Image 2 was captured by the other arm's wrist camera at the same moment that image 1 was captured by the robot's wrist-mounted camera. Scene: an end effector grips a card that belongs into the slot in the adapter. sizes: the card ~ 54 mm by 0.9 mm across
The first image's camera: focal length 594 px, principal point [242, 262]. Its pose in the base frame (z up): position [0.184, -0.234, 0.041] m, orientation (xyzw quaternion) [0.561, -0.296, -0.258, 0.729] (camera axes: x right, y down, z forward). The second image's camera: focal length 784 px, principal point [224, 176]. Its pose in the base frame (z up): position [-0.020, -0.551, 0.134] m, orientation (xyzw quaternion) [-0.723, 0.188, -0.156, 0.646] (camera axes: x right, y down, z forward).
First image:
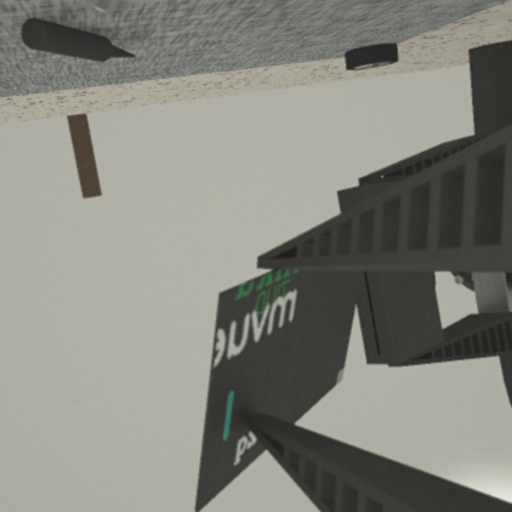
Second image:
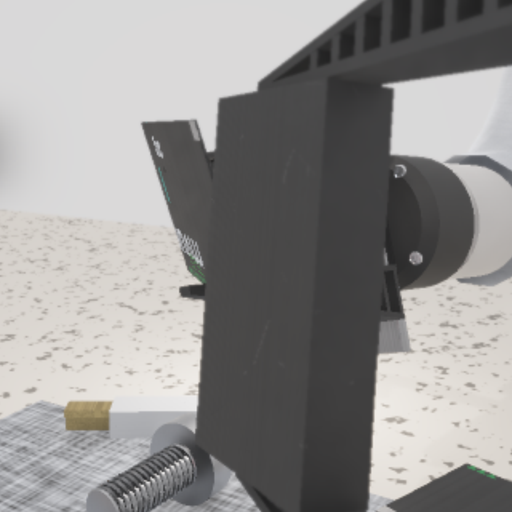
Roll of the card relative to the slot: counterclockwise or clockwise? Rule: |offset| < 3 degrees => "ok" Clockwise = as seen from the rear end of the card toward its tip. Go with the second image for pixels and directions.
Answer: Clockwise

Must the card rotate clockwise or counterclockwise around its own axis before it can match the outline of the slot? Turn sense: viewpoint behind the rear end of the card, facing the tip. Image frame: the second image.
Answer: Counterclockwise

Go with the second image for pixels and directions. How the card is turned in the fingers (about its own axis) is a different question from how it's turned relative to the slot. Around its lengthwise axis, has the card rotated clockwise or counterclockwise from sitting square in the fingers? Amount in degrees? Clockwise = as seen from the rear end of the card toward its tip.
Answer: 13.0 degrees clockwise

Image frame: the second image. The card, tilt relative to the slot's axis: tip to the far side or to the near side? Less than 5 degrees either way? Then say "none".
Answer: Near side

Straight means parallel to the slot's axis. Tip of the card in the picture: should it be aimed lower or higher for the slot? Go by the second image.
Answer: higher

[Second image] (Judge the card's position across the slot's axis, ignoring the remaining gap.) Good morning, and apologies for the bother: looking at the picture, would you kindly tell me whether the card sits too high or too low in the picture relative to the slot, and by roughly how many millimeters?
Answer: Too high, by 5.3 mm

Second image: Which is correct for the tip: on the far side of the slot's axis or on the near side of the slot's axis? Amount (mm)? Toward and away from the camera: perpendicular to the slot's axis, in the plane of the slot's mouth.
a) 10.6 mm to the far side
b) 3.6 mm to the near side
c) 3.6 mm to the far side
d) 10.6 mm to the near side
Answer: a

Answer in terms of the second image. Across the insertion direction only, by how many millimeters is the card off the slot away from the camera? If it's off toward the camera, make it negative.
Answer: +10.6 mm
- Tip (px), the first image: [354, 307]
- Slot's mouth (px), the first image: [366, 284]
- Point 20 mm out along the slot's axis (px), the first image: [335, 294]
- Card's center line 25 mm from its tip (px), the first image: [323, 329]
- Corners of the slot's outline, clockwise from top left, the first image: [353, 217], [356, 216], [379, 352], [377, 352]
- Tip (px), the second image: [228, 228]
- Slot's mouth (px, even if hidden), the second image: [235, 254]
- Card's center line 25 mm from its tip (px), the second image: [205, 216]
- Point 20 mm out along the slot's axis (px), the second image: [194, 246]
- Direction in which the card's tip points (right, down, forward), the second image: [0.25, 0.06, -0.97]
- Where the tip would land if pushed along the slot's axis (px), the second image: [284, 236]
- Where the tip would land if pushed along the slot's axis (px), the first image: [394, 293]
